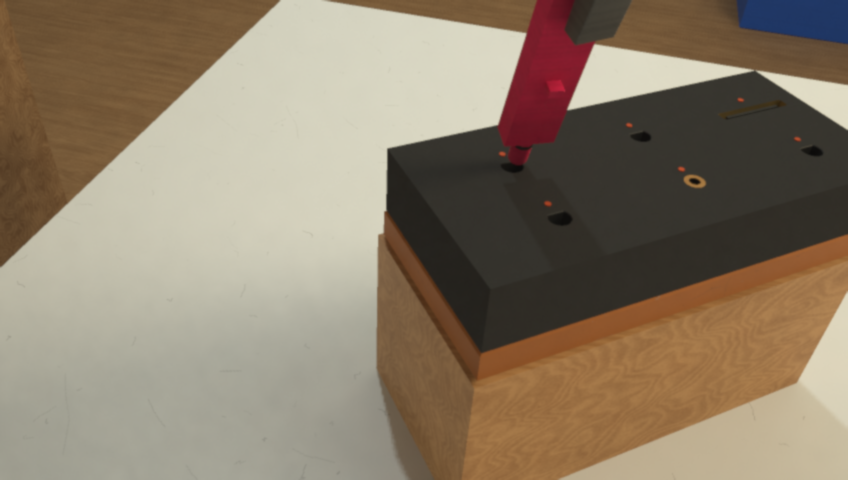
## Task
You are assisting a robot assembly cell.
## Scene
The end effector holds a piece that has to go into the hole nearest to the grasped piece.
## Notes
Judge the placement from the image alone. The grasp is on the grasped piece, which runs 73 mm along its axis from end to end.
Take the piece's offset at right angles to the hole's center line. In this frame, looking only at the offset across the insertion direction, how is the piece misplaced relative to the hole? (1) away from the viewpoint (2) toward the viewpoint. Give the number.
1
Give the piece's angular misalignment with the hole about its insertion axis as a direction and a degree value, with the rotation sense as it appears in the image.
clockwise 11 deg
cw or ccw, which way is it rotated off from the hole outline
cw
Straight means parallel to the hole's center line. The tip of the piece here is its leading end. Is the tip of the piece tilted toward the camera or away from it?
away
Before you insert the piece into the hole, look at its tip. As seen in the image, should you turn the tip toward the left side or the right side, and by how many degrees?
The right side, 8 degrees
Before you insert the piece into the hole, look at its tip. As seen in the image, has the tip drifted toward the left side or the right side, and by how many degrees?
The left side, 8 degrees
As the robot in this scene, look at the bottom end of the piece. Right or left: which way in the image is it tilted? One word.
left
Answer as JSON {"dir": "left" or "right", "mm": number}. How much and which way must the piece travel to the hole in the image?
{"dir": "left", "mm": 1.2}
